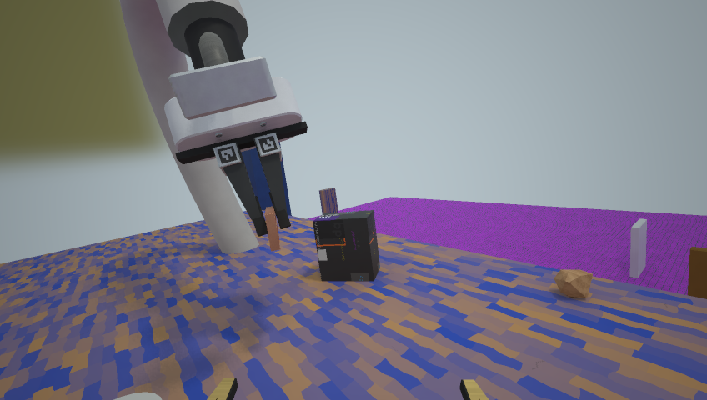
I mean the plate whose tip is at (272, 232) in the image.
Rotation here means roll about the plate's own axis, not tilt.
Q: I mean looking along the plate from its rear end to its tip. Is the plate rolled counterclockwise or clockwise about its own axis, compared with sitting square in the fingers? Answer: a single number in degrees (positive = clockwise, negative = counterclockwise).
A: -8
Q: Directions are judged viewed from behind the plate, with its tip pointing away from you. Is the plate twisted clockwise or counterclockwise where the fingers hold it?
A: counterclockwise
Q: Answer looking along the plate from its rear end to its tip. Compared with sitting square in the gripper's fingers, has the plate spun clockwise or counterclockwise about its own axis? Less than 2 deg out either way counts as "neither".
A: counterclockwise
